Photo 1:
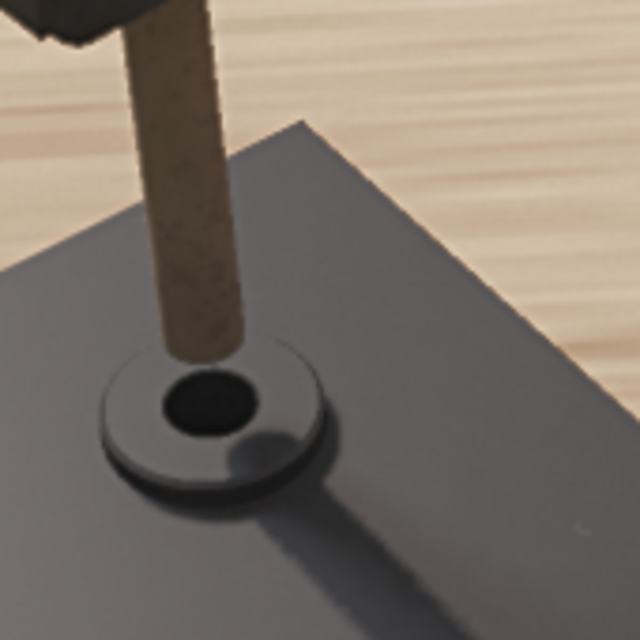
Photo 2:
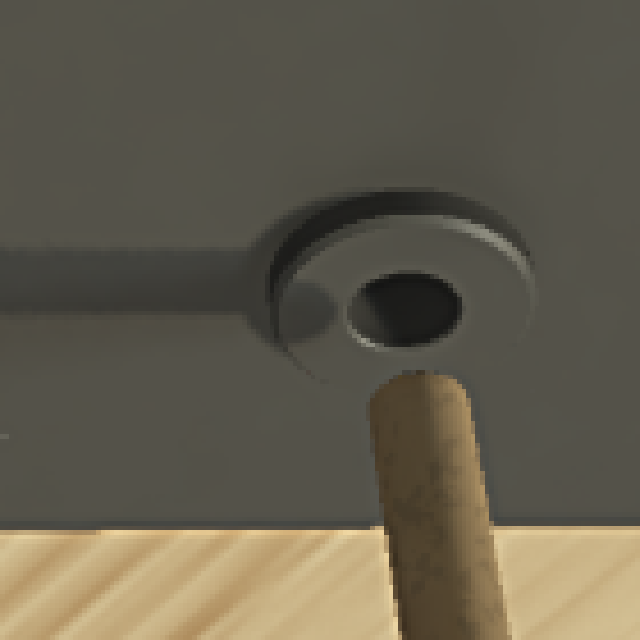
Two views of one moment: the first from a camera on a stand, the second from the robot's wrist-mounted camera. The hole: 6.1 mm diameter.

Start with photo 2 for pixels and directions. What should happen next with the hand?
It's lined up and straight, so slide it straight in.
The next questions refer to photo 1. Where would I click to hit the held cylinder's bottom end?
(204, 342)
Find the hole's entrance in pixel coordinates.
(211, 403)
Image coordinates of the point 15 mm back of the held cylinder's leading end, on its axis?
(182, 161)
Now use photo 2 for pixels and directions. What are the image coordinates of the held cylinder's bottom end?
(416, 397)
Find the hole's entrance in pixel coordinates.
(404, 312)
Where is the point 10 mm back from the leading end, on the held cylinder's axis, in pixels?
(444, 570)
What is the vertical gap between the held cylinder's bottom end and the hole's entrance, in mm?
5.4 mm
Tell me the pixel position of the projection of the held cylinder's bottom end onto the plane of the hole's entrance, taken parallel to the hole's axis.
(403, 312)
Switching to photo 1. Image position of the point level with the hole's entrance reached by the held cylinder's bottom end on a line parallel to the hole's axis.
(211, 403)
